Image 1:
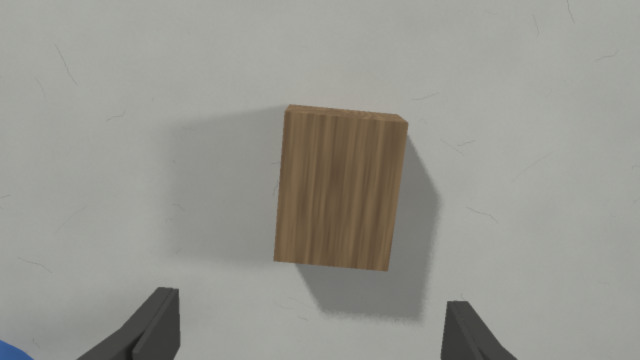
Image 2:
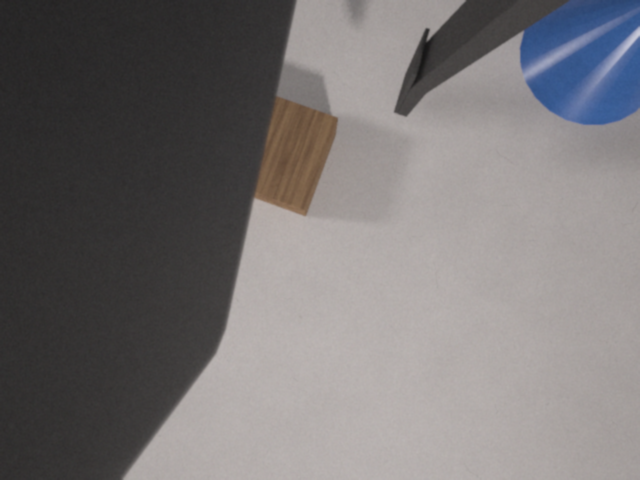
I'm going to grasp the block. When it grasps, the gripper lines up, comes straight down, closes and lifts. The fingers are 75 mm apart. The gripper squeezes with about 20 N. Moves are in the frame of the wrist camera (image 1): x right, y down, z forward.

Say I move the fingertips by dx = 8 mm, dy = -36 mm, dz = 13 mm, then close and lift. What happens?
The fingers miss it, and close on air.

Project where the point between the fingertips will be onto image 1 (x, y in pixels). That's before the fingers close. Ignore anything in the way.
(339, 194)

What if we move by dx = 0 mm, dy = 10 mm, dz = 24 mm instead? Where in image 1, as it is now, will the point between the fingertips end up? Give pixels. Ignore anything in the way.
(313, 331)

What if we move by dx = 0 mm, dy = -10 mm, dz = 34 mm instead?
(313, 267)

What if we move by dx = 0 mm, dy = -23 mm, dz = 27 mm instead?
(313, 232)
